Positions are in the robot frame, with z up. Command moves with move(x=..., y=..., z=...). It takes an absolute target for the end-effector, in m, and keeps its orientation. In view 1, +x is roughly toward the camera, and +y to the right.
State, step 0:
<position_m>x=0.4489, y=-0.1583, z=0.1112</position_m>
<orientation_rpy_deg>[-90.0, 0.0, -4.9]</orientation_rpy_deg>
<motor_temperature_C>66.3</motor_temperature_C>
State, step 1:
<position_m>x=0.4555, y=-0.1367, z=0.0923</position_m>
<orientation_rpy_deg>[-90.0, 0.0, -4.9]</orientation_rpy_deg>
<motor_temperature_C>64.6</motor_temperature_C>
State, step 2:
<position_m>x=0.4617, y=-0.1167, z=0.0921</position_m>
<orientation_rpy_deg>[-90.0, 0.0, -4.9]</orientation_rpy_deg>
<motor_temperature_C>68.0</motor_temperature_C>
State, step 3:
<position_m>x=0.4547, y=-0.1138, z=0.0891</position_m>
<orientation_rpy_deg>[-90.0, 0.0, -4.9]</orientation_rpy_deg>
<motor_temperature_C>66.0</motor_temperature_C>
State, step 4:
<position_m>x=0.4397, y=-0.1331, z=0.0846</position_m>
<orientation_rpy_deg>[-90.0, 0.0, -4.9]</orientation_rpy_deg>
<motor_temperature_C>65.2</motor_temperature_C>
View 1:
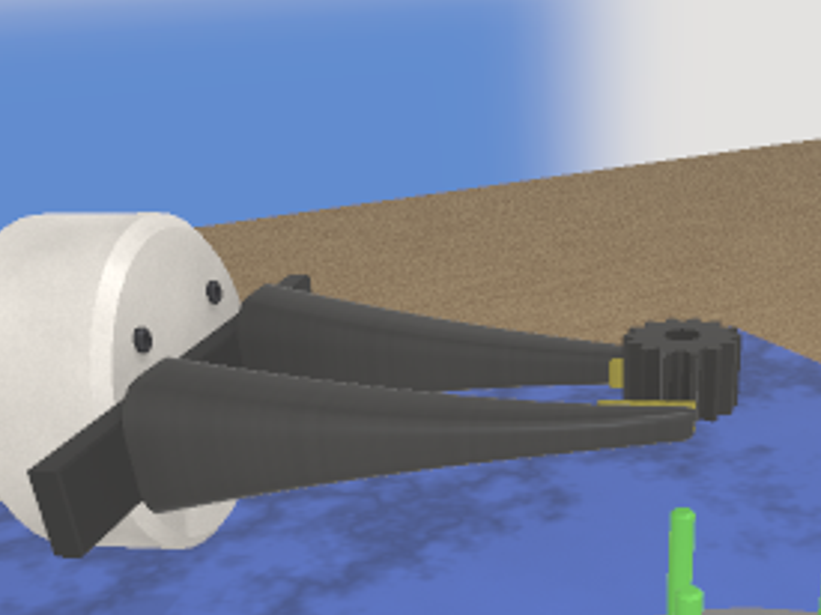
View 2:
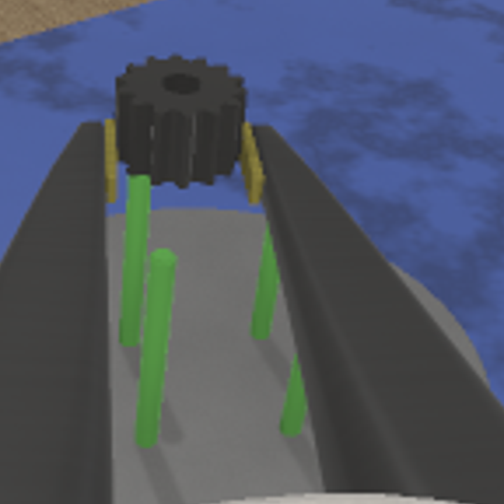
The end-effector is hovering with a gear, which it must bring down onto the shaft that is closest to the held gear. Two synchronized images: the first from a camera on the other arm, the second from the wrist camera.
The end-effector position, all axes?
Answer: x=0.4397, y=-0.1331, z=0.0846

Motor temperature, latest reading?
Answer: 65.2 C
